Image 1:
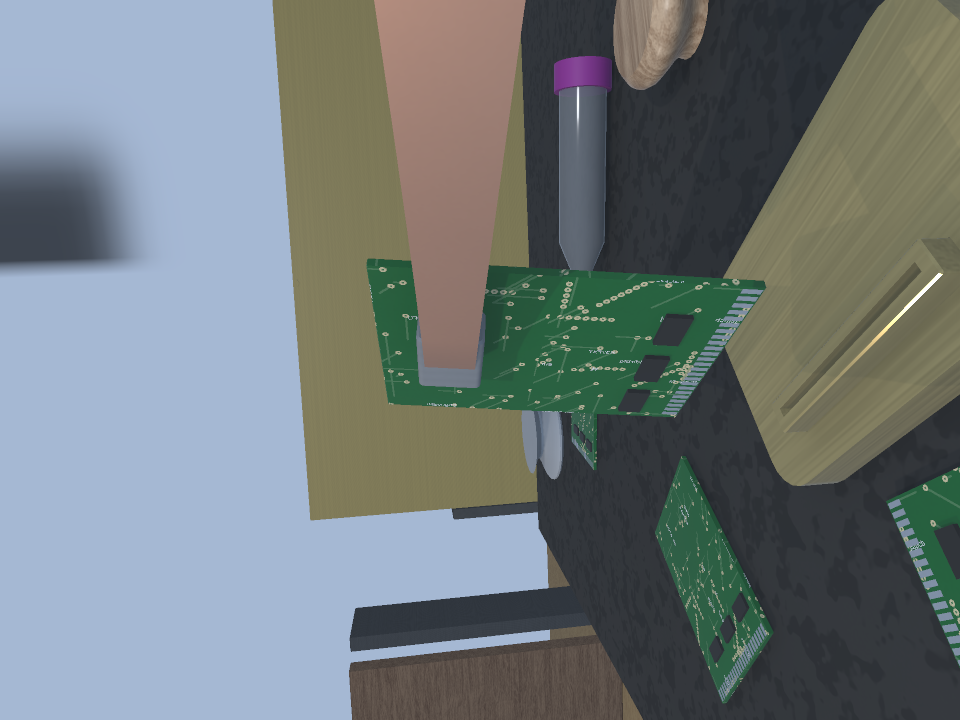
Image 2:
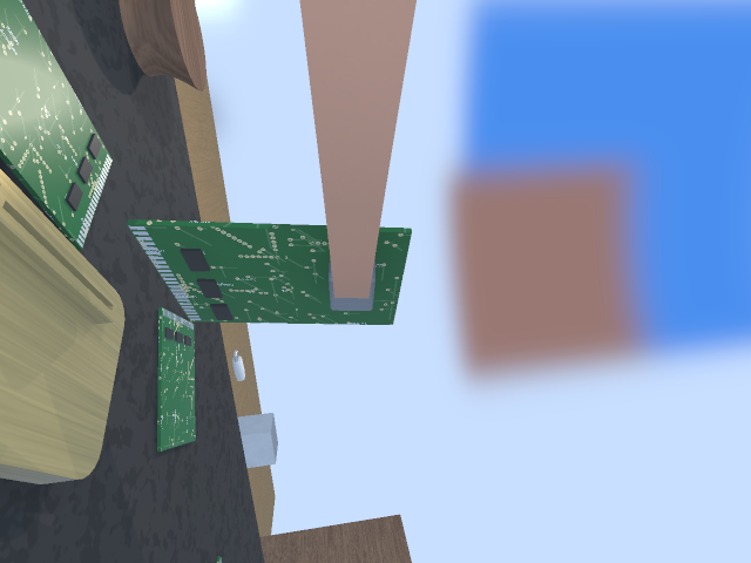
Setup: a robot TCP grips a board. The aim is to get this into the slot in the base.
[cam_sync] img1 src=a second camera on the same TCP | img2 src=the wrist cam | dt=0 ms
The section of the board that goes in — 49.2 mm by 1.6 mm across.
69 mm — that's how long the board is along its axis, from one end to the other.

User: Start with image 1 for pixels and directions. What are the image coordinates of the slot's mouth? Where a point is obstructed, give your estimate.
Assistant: [838, 351]

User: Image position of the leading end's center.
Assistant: [713, 359]

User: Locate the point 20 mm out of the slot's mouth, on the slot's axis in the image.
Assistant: [745, 357]

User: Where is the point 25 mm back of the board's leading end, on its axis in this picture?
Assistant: [594, 354]

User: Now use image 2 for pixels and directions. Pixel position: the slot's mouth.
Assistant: [68, 265]

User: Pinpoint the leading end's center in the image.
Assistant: [164, 279]

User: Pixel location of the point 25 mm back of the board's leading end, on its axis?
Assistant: [251, 281]

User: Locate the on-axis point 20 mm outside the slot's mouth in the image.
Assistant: [145, 259]

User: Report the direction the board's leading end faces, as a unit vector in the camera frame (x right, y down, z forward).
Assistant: [-1.00, -0.02, -0.06]

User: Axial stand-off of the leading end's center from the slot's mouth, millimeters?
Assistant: 23.6 mm

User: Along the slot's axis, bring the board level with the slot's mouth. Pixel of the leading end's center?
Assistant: [76, 286]

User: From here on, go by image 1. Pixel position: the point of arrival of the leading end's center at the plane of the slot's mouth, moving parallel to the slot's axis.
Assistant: [817, 353]

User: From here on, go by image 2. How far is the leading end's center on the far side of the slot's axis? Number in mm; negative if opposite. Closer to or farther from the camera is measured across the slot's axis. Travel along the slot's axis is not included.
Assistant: +2.5

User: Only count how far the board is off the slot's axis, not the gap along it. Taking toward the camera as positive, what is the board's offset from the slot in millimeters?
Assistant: -2.5 mm

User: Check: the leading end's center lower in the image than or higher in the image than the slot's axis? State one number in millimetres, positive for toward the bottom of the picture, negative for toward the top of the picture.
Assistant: +5.9

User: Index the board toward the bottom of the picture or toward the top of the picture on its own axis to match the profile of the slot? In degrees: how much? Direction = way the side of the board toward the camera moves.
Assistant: 2° down

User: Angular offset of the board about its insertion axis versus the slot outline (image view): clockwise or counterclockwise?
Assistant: clockwise

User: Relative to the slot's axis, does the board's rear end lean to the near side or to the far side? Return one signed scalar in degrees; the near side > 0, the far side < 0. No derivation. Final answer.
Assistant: +4

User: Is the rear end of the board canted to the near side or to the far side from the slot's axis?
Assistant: near side

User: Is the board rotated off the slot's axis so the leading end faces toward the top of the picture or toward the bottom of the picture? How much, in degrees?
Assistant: 6° up

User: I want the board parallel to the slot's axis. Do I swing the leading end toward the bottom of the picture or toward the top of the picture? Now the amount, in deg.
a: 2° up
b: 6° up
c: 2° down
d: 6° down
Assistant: d

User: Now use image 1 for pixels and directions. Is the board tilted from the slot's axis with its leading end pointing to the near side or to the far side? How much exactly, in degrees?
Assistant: 4° to the near side

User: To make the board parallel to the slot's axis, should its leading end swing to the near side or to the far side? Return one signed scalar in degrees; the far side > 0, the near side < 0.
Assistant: +4

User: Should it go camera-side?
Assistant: Yes.

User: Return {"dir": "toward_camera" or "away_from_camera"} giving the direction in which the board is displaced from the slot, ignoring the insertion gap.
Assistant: {"dir": "away_from_camera"}
